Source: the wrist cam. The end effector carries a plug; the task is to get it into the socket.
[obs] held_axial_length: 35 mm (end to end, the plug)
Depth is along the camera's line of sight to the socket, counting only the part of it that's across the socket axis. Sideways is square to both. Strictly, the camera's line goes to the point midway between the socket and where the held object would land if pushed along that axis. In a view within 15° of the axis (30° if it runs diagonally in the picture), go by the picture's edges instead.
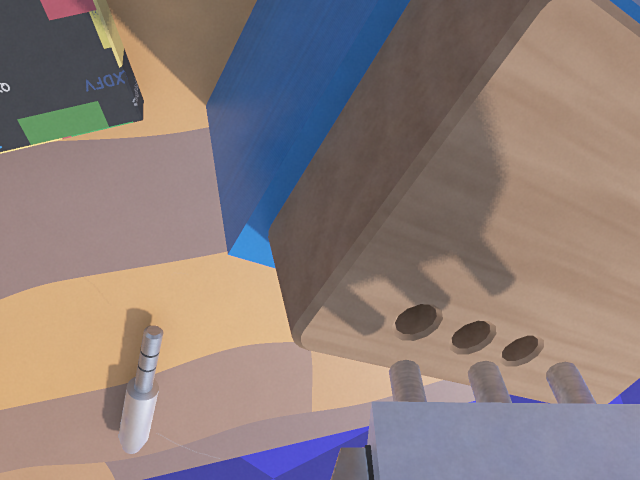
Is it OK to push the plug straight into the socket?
No. Swing the plug's back end 7 degrees right and 13 degrees away from the camera, pivoting on its leading end. Turn it 28 degrees clockwise, as seen from its back end. Shift the plug 1.1 mm right and 2.6 mm away from the camera. Then slide it straight in.

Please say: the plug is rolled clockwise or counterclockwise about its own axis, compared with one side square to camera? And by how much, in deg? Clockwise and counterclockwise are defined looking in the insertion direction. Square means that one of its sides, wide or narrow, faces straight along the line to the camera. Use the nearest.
clockwise, 23 degrees

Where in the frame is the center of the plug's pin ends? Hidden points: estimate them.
(483, 372)

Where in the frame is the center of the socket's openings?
(472, 338)

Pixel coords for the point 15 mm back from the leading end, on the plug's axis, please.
(512, 455)

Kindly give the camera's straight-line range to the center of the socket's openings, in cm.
10.0 cm

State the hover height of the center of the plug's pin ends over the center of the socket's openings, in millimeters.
8.0 mm

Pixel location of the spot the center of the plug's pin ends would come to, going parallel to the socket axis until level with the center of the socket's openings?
(462, 332)
